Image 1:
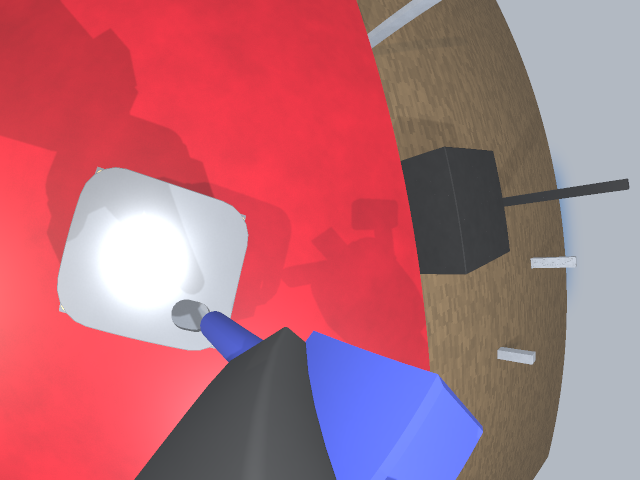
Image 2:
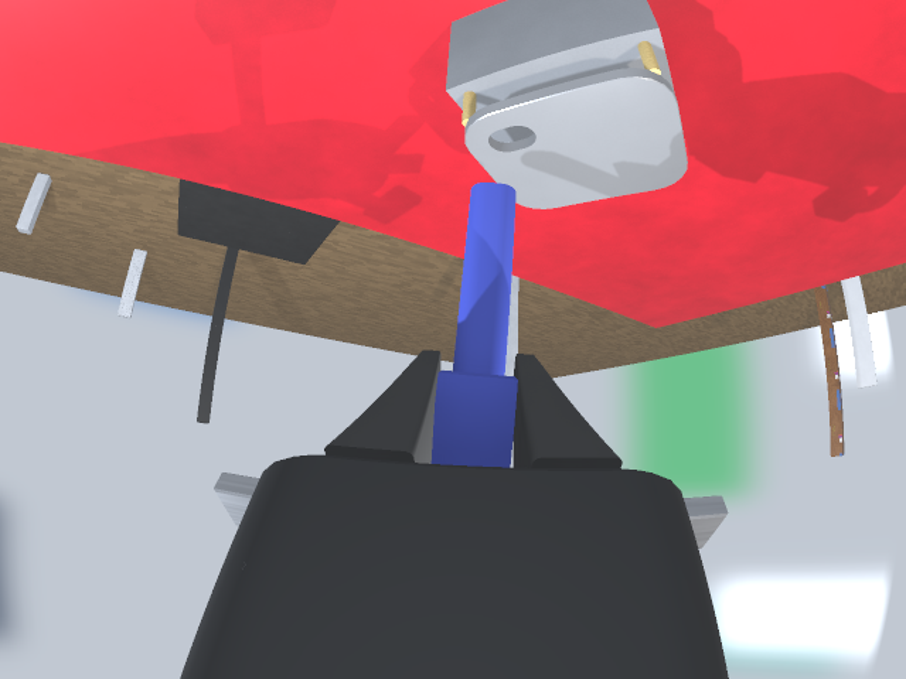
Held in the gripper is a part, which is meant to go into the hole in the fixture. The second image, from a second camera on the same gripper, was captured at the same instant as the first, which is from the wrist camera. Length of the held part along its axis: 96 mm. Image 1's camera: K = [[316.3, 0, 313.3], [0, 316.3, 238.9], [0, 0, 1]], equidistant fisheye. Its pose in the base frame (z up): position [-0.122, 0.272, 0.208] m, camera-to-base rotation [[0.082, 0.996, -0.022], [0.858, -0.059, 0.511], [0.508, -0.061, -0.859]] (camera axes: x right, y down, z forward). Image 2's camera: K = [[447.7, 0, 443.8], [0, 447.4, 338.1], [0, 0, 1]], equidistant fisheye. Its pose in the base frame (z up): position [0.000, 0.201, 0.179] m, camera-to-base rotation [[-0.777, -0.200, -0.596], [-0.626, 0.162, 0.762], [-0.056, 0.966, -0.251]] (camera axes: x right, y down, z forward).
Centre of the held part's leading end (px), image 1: (219, 329)
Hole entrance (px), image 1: (191, 315)
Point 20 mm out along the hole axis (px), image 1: (199, 324)
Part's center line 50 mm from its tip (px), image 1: (276, 376)
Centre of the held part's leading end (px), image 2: (493, 191)
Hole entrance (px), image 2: (512, 139)
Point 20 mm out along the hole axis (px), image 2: (513, 182)
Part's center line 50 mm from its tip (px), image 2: (482, 327)
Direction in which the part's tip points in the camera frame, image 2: [0.11, -0.96, 0.25]
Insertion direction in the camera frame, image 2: [0.06, -0.97, 0.25]
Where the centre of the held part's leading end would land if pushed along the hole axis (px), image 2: (493, 144)
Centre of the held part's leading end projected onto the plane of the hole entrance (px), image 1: (207, 319)
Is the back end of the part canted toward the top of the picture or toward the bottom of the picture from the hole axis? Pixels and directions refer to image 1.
Down
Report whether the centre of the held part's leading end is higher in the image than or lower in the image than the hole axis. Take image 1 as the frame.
Lower
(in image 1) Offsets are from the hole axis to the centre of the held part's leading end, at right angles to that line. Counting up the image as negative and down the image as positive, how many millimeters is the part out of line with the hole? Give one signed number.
+1.8 mm
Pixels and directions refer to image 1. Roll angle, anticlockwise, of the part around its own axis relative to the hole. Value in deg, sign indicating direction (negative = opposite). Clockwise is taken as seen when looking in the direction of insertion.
-28
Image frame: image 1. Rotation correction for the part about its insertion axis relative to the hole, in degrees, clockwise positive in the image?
-28
